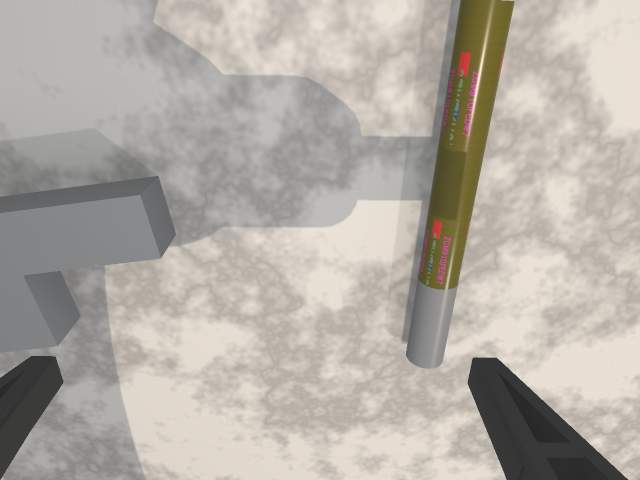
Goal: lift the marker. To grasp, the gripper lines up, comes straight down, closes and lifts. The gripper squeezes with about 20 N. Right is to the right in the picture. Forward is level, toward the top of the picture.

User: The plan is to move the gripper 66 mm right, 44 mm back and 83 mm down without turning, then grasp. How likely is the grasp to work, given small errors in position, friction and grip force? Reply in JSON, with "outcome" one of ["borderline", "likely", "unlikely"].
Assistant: {"outcome": "likely"}

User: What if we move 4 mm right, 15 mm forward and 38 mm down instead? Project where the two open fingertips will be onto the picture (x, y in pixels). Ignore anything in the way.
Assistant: (132, 229) and (451, 231)
